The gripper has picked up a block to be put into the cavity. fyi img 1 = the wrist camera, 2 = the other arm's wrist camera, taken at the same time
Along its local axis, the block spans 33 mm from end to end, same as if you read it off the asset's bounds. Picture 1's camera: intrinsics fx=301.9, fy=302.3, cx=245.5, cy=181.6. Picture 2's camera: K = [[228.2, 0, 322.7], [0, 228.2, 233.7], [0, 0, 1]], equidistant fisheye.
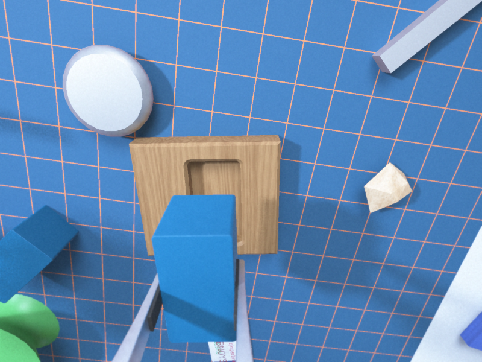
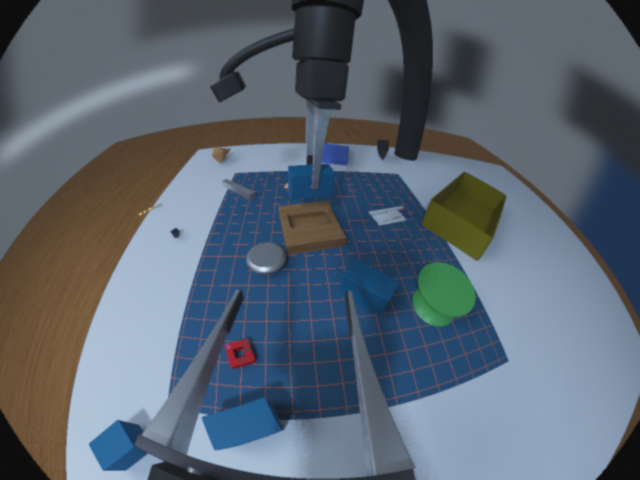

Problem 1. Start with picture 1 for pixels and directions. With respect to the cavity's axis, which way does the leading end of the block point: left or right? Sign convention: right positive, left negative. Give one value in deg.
0
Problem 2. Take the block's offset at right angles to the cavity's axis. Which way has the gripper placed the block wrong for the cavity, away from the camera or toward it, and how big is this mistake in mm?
Toward the camera, 1.1 mm.
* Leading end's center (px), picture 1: [207, 244]
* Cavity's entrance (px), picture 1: [216, 205]
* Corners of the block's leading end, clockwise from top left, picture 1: [171, 195], [235, 194], [238, 286], [183, 287]
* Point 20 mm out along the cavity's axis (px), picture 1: [212, 221]
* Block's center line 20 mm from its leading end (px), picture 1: [202, 271]
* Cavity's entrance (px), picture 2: [309, 218]
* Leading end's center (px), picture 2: [309, 191]
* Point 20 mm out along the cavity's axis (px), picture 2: [310, 206]
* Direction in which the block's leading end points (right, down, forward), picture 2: [-0.08, 0.75, 0.66]
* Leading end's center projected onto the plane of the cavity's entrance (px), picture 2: [309, 218]
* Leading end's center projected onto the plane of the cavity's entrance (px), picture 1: [215, 204]
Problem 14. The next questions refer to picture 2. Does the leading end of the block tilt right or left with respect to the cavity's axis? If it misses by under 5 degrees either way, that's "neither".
neither
